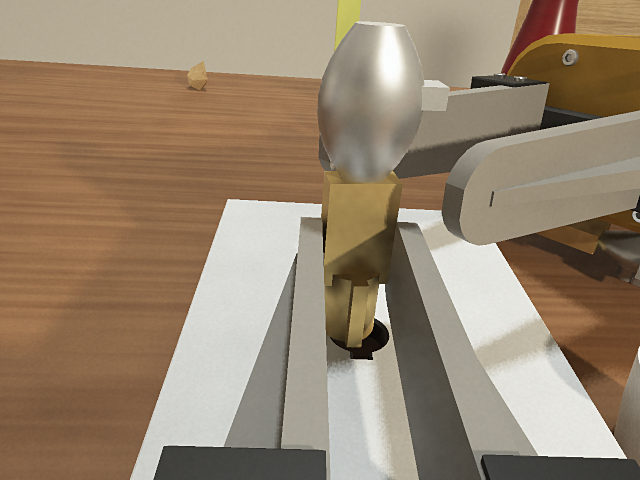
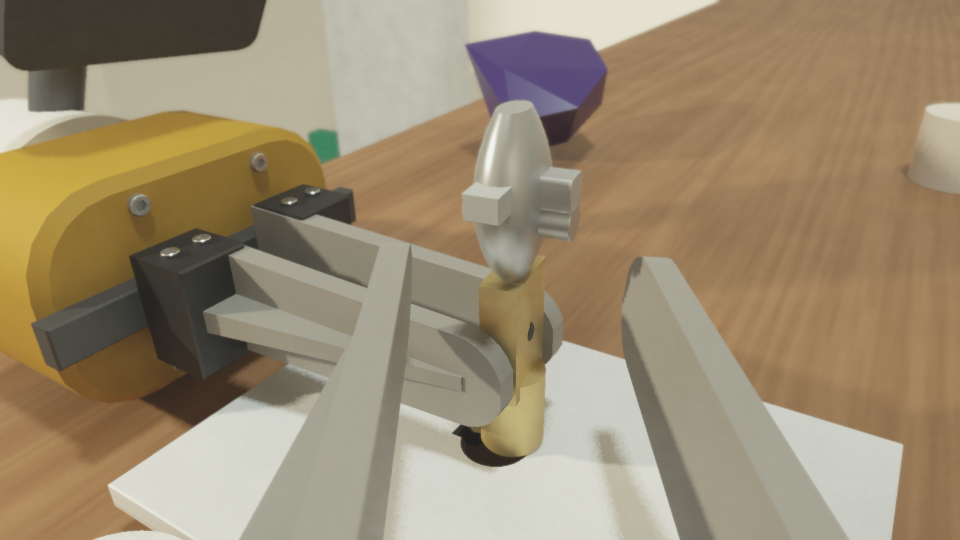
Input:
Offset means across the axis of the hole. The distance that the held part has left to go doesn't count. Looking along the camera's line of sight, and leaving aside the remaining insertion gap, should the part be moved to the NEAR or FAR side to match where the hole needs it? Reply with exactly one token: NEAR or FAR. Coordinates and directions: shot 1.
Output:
NEAR
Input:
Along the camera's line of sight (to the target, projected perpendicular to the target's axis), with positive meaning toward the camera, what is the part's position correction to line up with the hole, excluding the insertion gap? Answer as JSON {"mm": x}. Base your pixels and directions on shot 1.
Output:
{"mm": 1.8}
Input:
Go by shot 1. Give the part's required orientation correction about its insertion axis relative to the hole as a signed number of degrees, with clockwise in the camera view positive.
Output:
9°
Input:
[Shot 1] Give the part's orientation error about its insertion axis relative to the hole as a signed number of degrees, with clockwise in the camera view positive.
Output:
-9°
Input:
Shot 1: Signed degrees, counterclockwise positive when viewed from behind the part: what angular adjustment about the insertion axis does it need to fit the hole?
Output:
-9
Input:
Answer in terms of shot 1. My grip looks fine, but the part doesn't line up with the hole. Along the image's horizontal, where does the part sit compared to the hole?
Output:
To the left of it.
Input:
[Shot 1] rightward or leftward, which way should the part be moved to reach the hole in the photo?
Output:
rightward
